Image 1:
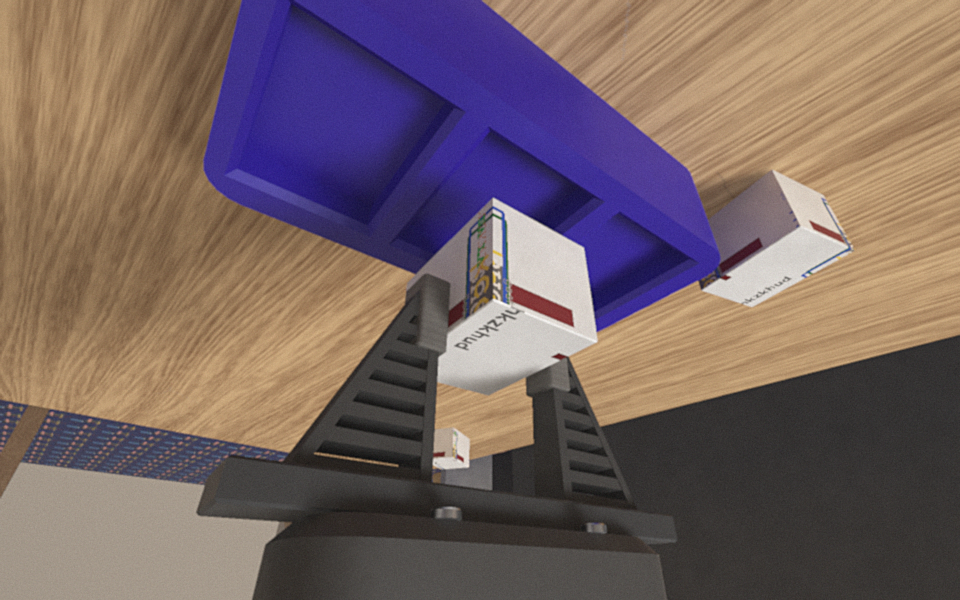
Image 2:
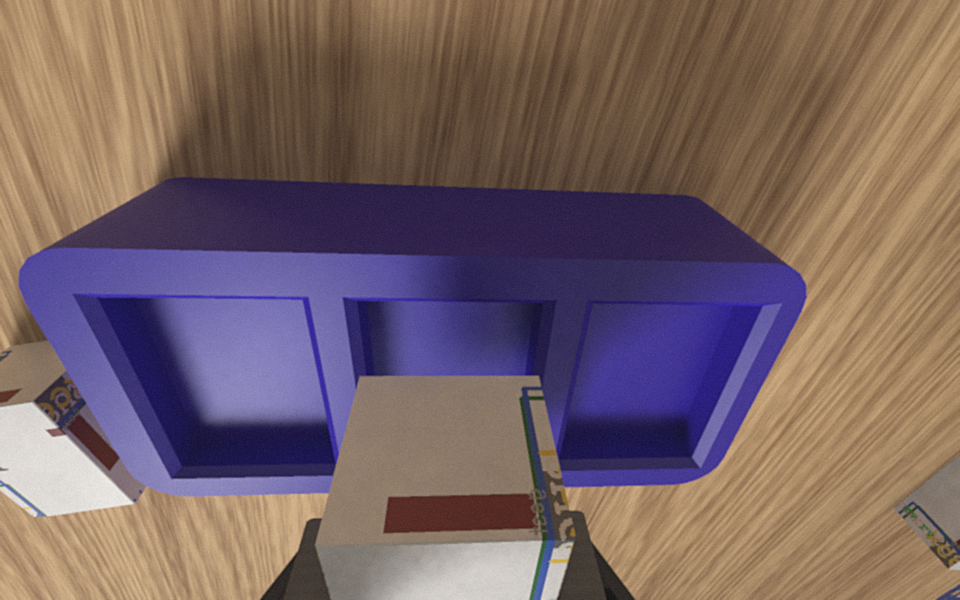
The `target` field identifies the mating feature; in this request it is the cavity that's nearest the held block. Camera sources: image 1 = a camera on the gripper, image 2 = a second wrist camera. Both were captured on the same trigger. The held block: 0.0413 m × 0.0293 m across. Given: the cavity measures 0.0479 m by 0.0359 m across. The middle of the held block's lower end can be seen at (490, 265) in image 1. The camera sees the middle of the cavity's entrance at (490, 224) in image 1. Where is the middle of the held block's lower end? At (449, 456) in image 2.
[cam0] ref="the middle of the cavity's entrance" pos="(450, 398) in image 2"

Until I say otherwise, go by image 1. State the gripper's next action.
It's lined up and straight, so slide it straight in.
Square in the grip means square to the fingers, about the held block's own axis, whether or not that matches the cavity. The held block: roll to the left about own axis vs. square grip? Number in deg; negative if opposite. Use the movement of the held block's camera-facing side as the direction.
0.0
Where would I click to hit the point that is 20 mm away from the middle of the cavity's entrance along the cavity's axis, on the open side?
(490, 280)
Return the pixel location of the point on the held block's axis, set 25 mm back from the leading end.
(490, 347)
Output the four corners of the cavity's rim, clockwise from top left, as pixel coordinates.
(489, 136), (594, 203), (491, 283), (397, 243)
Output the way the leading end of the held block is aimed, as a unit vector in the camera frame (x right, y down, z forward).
[0.00, -0.84, 0.54]
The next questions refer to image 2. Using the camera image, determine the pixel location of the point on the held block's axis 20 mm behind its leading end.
(448, 566)
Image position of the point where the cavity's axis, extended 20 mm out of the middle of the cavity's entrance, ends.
(449, 479)
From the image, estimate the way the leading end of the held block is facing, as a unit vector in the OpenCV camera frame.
[-0.07, -0.54, 0.84]
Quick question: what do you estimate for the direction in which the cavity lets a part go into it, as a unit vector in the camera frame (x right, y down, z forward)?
[-0.07, -0.54, 0.84]
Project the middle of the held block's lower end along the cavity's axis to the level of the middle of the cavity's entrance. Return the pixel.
(450, 398)
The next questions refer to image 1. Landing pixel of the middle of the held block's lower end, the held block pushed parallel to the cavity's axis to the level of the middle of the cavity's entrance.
(490, 224)
